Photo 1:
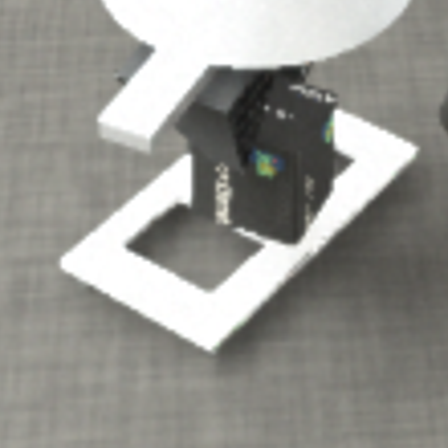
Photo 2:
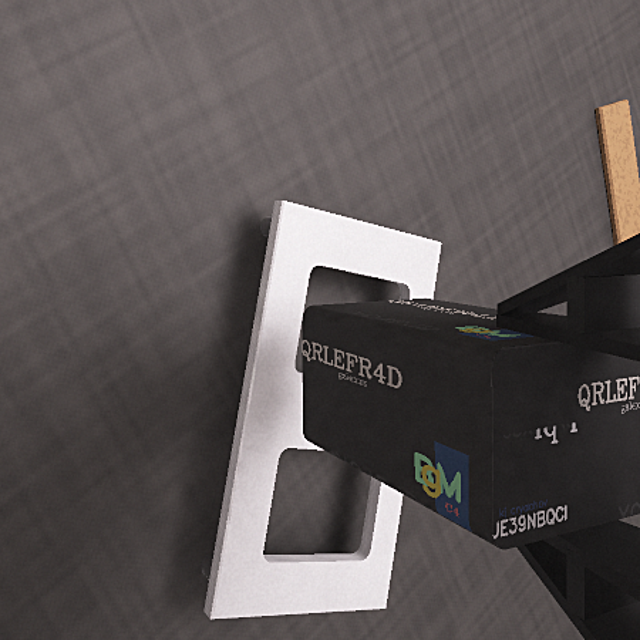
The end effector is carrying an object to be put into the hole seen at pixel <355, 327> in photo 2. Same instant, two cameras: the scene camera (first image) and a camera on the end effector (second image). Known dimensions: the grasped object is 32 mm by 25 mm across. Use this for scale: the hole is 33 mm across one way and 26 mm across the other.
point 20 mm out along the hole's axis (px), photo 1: (192, 187)
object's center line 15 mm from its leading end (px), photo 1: (262, 156)

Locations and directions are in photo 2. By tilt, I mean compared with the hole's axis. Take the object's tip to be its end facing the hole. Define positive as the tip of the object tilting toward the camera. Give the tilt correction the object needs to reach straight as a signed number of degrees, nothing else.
2

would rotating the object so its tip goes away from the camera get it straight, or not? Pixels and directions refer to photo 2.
no

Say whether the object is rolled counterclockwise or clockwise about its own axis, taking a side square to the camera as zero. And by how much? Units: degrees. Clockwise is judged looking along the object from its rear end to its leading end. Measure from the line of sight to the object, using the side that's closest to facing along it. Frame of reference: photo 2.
19° counterclockwise
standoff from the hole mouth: 22.0 mm
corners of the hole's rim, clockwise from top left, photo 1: (116, 245), (179, 192), (271, 240), (211, 297)

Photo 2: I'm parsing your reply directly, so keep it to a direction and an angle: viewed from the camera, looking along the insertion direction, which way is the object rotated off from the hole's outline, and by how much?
counterclockwise 12°
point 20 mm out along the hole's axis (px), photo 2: (436, 347)
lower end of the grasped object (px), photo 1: (261, 199)
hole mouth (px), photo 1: (194, 243)
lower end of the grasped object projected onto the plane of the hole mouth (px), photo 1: (263, 260)
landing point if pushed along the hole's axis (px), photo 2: (288, 340)
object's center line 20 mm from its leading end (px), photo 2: (480, 402)
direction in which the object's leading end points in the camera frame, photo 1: [-0.06, 0.85, 0.52]

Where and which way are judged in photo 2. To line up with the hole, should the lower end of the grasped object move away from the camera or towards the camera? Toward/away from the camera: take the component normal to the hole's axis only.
away

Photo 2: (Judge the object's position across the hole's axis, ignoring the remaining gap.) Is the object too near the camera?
Yes
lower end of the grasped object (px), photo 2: (371, 367)

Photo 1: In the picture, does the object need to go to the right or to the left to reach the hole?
It needs to go to the left.
